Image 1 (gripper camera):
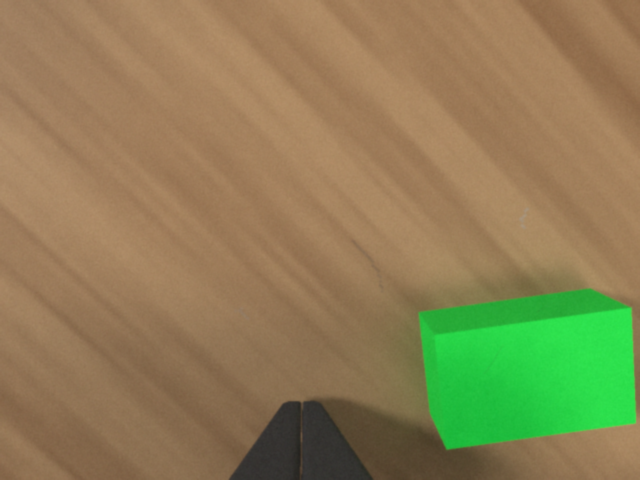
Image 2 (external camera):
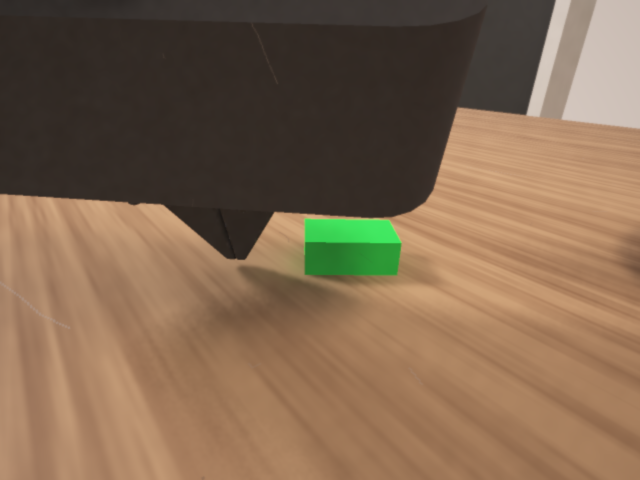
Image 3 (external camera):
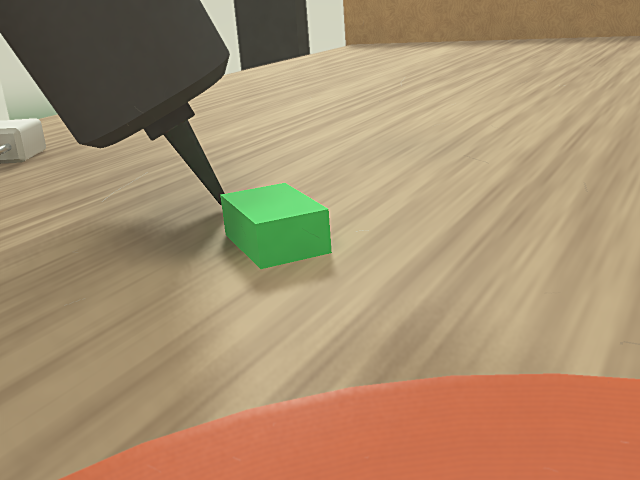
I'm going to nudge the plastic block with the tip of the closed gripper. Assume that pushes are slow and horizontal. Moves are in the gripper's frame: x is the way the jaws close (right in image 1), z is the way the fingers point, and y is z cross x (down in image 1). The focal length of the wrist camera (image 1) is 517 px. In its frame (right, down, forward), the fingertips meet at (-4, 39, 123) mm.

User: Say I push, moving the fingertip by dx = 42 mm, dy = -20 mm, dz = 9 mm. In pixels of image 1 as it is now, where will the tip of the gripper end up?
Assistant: (480, 313)

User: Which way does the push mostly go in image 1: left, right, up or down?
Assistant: right

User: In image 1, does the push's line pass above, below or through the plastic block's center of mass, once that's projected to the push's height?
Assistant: Above it

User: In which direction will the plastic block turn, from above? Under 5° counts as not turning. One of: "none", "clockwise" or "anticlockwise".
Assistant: clockwise

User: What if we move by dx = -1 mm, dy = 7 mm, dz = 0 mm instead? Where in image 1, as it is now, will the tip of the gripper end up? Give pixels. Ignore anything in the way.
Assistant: (297, 425)

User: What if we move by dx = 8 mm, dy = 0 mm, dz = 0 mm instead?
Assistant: (335, 404)

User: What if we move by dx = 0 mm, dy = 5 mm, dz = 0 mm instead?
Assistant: (302, 419)
